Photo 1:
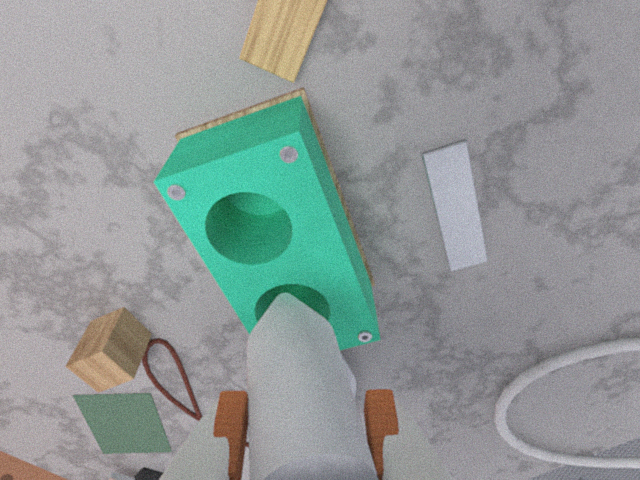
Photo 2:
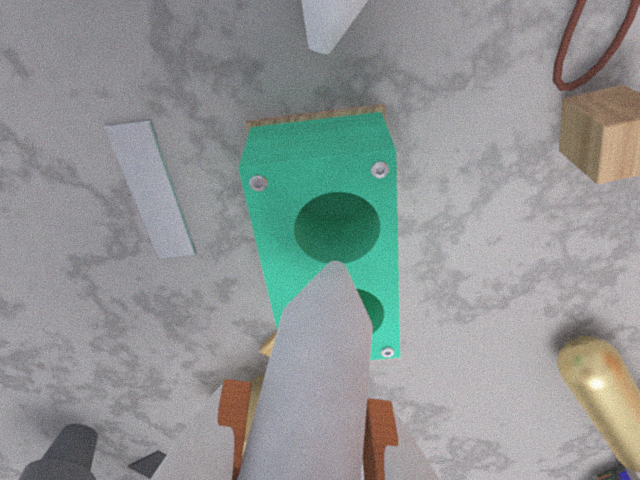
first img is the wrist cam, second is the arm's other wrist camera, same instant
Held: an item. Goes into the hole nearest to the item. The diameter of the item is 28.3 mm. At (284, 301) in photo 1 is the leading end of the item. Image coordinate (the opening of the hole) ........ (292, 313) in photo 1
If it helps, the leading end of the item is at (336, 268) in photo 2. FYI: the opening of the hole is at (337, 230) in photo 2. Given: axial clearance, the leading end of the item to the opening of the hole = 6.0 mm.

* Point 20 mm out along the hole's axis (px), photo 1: (290, 352)
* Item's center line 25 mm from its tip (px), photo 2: (326, 324)
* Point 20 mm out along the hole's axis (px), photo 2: (340, 265)
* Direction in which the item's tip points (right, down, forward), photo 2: [0.15, -0.65, 0.75]
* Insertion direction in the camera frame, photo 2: [-0.02, -0.57, 0.82]
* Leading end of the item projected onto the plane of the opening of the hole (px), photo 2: (335, 258)
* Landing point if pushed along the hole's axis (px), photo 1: (285, 290)
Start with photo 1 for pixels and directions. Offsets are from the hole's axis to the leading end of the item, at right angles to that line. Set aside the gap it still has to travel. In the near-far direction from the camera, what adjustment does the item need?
Move it farther from the camera.
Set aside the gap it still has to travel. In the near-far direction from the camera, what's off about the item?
It's too near the camera.
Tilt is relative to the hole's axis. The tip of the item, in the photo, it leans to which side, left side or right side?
left
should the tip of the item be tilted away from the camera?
no
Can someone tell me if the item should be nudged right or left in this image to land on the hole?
It should be nudged right.
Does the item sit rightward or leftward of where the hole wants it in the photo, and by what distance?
Leftward, 3 mm
